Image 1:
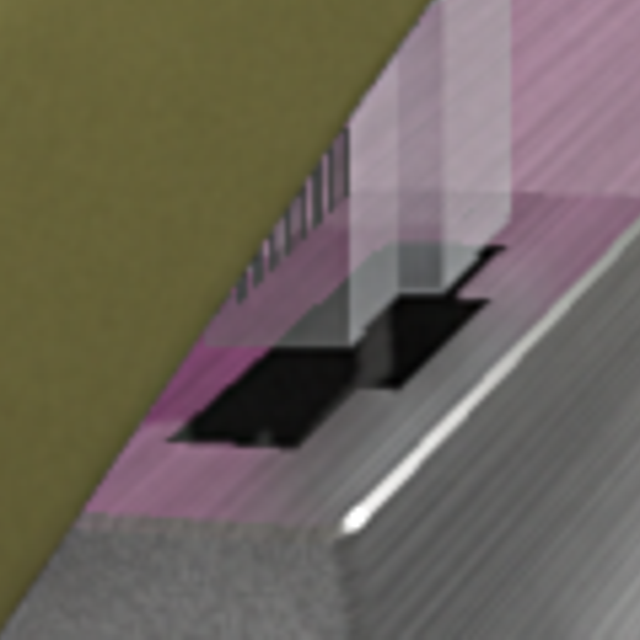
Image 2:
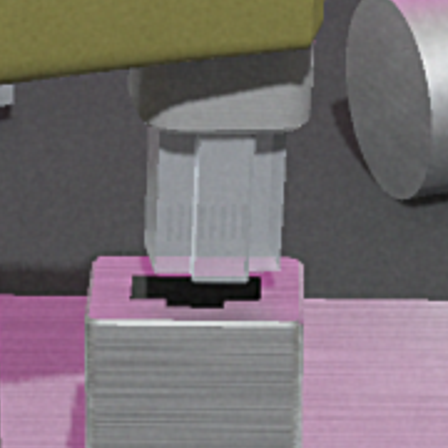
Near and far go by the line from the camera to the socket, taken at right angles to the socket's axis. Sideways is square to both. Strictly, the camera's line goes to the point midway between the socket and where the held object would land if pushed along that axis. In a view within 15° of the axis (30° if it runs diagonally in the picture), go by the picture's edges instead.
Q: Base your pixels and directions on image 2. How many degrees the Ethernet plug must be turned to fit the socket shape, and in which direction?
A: 10.1° clockwise

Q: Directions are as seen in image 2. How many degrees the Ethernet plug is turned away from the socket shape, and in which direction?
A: 10.1° counterclockwise

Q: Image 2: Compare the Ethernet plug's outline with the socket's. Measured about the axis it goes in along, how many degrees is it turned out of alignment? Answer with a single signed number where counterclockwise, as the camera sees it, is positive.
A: +10.1 degrees

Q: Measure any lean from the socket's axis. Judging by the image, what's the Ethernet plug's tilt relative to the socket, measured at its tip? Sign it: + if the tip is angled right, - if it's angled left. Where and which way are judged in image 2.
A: -2.4°

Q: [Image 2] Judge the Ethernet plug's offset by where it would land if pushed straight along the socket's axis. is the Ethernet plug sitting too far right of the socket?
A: yes

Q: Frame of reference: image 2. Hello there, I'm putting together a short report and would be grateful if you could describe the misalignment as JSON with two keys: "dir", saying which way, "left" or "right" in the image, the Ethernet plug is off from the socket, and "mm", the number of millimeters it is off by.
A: {"dir": "right", "mm": 1.4}

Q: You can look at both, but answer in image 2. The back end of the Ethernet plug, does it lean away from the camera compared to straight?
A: No

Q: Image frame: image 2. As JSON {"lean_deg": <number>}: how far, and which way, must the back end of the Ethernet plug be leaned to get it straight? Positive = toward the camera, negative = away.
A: {"lean_deg": -5.6}
